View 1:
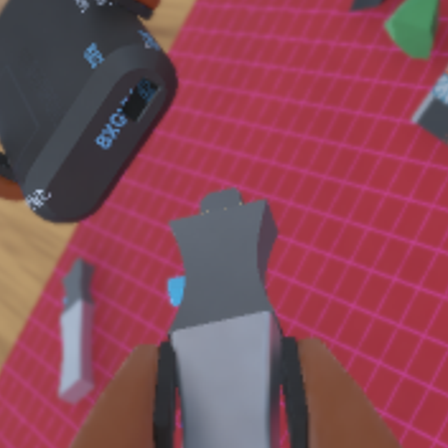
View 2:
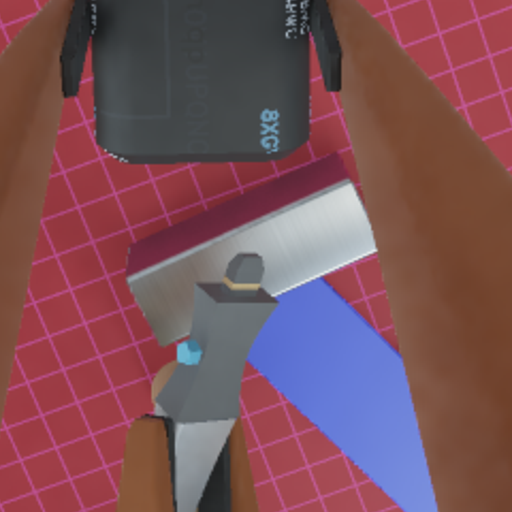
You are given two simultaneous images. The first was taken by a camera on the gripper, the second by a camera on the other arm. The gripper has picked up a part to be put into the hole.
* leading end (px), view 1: (222, 194)
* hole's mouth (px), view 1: (139, 100)
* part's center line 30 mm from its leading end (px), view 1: (228, 372)
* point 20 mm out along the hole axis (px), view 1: (184, 166)
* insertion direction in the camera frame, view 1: [-0.34, -0.55, 0.77]
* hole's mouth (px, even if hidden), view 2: (259, 148)
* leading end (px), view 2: (250, 255)
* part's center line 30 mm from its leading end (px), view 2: (187, 437)
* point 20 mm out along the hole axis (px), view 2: (260, 280)
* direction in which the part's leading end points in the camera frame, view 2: [0.32, -0.94, -0.11]
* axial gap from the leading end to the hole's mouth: 20 mm
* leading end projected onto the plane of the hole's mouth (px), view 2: (249, 130)
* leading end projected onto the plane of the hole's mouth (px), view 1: (175, 128)

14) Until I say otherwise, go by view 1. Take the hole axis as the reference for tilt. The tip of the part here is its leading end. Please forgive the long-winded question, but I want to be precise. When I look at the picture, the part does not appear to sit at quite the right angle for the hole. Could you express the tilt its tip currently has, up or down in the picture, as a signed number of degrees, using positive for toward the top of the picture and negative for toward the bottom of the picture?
+11°

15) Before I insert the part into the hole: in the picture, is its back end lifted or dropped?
Dropped

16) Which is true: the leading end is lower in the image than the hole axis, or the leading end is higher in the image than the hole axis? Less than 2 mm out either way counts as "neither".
lower

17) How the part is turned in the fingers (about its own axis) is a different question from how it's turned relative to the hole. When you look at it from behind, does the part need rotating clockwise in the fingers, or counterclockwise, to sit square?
clockwise

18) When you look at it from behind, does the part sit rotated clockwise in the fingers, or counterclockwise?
counterclockwise

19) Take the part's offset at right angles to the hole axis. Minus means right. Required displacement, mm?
5 mm

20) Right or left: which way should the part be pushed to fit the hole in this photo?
It should be pushed to the left.

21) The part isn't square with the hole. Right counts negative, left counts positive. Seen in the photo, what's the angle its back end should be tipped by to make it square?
-17°

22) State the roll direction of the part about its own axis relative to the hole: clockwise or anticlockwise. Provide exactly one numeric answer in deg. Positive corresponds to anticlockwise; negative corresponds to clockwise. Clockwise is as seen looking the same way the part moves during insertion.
-35

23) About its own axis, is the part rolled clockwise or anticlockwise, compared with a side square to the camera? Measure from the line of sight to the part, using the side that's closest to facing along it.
anticlockwise
